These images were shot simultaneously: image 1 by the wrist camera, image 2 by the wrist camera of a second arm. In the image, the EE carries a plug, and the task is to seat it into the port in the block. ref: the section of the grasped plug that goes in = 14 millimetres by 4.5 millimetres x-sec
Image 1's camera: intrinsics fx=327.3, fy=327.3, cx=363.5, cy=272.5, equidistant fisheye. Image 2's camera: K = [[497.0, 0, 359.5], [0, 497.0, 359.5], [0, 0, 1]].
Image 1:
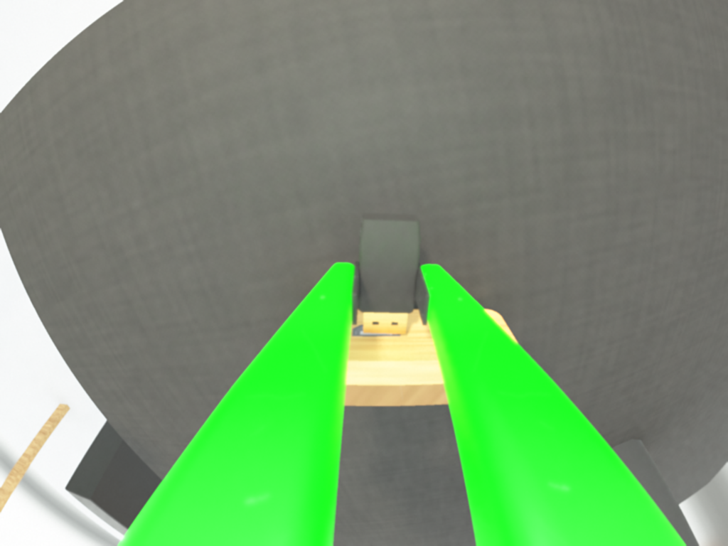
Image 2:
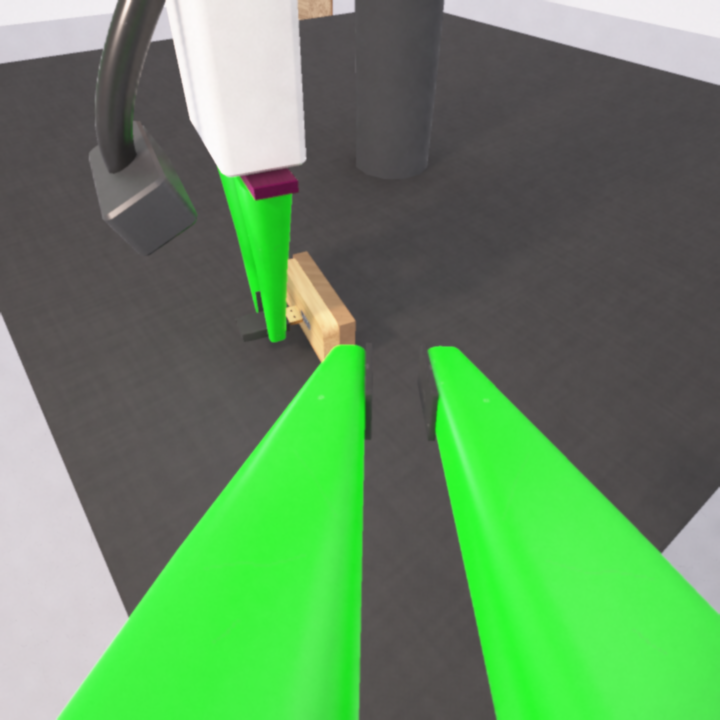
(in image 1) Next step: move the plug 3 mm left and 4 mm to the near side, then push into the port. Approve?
Not yet. That move goes the wrong way. Shift the plug 3 mm left and 4 mm to the far side. Then slide it straight in.
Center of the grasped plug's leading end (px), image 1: [384, 330]
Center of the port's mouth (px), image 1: [376, 330]
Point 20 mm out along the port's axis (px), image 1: [378, 279]
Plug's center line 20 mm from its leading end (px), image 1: [387, 276]
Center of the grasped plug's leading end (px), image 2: [299, 314]
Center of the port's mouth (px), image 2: [305, 320]
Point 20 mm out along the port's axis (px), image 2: [276, 329]
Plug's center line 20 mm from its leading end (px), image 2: [269, 322]
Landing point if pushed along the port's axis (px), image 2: [304, 313]
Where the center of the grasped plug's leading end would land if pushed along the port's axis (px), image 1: [383, 337]

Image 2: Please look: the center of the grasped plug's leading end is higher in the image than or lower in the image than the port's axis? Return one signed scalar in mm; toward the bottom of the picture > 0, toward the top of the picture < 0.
-5
